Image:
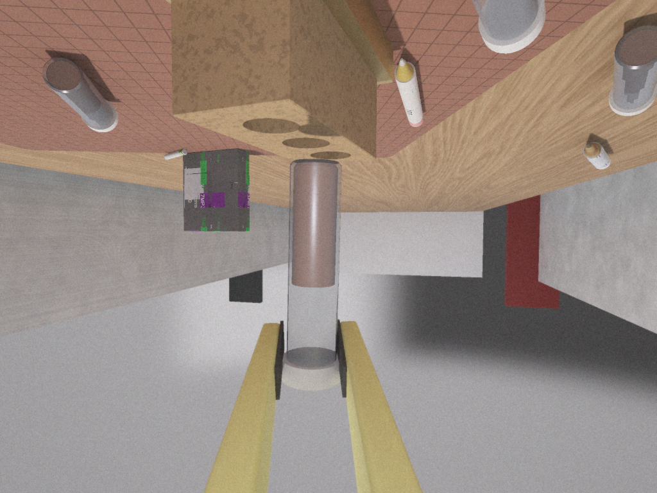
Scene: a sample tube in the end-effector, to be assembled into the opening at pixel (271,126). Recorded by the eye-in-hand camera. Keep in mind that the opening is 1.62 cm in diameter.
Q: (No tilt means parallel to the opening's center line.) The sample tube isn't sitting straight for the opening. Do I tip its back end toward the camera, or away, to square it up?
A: Toward
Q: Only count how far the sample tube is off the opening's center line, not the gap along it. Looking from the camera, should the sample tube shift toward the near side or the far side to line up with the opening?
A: Near side
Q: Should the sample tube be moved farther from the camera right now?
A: No
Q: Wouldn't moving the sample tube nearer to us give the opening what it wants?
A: Yes
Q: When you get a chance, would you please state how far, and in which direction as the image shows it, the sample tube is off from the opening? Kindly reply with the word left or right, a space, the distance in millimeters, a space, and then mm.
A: right 13 mm
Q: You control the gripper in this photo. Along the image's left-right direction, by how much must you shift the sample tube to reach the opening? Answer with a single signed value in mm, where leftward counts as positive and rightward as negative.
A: +13 mm
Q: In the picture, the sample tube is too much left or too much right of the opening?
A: Too much right
